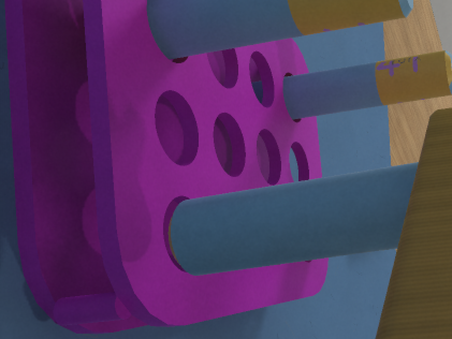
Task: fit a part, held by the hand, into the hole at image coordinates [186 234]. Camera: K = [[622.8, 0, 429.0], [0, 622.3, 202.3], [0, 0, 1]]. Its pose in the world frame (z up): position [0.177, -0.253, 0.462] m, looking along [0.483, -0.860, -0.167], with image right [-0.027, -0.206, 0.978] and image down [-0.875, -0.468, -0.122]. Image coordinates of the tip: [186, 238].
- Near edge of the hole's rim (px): [163, 236]
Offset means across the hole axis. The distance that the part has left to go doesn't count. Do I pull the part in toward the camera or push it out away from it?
Push it out away from the camera, 16.3 mm.
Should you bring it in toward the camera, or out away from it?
Out away from it
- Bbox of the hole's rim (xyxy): [163, 196, 206, 272]
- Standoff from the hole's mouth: 9.8 mm
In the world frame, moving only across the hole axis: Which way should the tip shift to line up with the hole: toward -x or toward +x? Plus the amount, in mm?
8.6 mm +x
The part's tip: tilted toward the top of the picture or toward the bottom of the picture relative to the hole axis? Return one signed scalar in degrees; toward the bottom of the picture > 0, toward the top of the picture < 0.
1
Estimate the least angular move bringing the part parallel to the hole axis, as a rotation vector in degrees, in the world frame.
[1, -1, 0]
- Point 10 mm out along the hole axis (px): [232, 228]
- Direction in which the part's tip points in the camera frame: [-0.97, 0.15, 0.18]
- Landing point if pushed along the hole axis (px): [135, 244]
